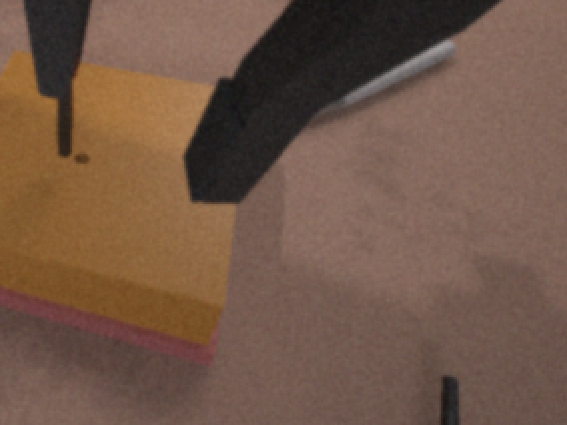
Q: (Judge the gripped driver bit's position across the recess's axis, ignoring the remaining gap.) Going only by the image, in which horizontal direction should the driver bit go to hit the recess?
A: Rightward
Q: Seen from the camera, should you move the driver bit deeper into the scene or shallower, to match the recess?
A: Deeper
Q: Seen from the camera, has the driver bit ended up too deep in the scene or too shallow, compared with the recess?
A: Too shallow
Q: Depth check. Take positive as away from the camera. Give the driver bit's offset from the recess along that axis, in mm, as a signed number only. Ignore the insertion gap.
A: -3.5
